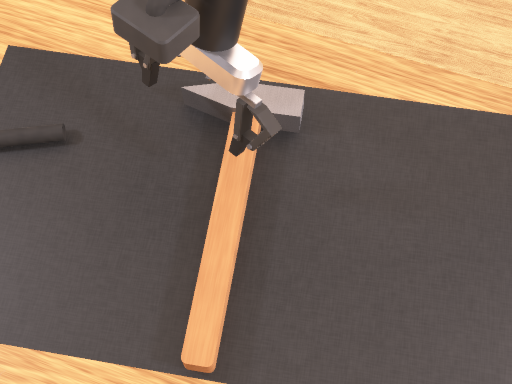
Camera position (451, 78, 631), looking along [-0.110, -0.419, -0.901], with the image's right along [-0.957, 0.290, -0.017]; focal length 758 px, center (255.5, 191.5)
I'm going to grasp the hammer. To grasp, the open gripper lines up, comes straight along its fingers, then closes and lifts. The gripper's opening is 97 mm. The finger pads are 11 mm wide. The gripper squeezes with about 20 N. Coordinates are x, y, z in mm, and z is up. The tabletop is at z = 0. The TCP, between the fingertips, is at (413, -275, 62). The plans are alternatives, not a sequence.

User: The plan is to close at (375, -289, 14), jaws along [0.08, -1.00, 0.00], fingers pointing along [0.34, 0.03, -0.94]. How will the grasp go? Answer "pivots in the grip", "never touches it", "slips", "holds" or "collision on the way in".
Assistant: collision on the way in

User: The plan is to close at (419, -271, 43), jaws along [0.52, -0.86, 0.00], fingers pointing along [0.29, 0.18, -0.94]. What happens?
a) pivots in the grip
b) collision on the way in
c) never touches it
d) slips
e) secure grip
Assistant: c
